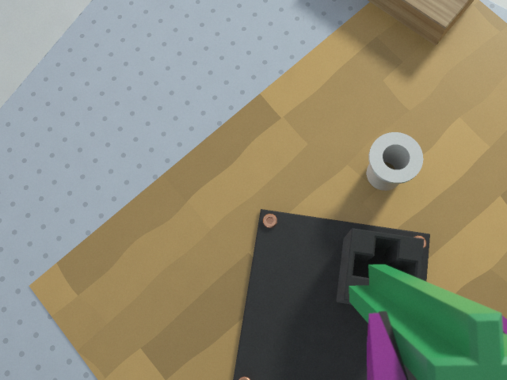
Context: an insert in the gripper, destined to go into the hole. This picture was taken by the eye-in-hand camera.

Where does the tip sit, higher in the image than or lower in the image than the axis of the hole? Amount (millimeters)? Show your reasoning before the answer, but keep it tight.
Tip at (377, 292), hole at (384, 268)
Gap along the axis ≈ 9.4 mm
Pushed straight in, it lands at (372, 293)
Its miss has a component of 24.8 px down in the image
Scale that way ≈ 2.5 px/mm
Offset = 24.8 / 2.5 = 9.9 mm
=> 9.9 mm lower

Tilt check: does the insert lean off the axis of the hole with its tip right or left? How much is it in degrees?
0°

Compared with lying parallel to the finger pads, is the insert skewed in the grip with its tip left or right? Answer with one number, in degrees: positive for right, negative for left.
0

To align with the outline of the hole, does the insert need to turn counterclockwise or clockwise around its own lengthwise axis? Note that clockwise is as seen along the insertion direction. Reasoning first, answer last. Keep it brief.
Across its tip, its midline runs from (376, 267) to (378, 318)
Matched to the hole, that would run from (380, 267) to (373, 318)
So it's rolled about 10° counterclockwise
=> clockwise

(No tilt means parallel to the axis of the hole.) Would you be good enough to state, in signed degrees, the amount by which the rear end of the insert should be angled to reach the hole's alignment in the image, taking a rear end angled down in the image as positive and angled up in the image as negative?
-11°
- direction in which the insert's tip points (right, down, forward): [0.05, 0.06, 1.00]
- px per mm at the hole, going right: 2.5
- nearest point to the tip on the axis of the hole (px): (389, 266)
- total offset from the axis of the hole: 11.2 mm
